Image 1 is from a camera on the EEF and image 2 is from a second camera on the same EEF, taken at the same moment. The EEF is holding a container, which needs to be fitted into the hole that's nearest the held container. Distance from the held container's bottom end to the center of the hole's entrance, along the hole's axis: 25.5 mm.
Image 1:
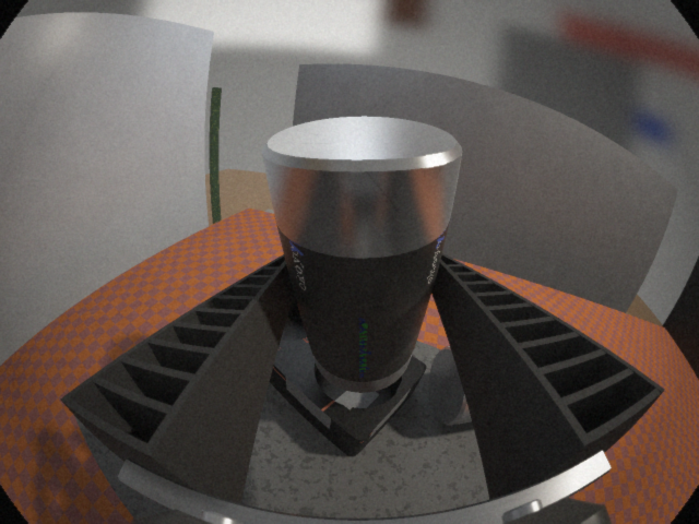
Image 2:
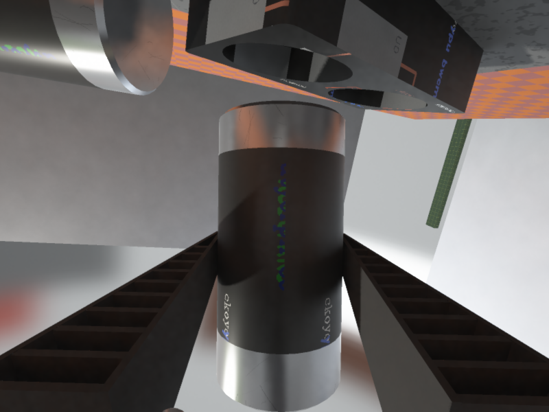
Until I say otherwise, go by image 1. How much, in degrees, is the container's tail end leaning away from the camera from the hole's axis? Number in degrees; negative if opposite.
-14

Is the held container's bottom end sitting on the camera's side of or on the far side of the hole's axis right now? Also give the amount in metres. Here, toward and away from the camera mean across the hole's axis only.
0.0021 m to the camera's side

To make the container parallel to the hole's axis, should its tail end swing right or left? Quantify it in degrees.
6° right

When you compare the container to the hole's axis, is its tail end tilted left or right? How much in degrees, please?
6° left

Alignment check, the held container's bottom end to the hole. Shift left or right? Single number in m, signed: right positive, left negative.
0.0013

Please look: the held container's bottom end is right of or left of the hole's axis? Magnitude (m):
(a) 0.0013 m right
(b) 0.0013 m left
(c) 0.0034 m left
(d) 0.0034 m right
b
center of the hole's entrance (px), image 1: [358, 369]
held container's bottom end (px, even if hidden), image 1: [362, 348]
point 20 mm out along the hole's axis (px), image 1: [363, 352]
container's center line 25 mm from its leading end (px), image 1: [362, 326]
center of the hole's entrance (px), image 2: [287, 66]
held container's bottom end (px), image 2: [282, 120]
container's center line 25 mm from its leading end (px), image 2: [281, 170]
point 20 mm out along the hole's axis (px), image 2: [280, 108]
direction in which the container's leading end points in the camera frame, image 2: [0.01, -1.00, -0.02]
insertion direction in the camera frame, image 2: [0.16, -0.96, -0.23]
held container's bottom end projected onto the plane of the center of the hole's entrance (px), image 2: [291, 65]
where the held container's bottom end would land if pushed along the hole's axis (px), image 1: [356, 371]

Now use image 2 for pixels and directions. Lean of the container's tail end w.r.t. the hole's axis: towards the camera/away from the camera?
towards
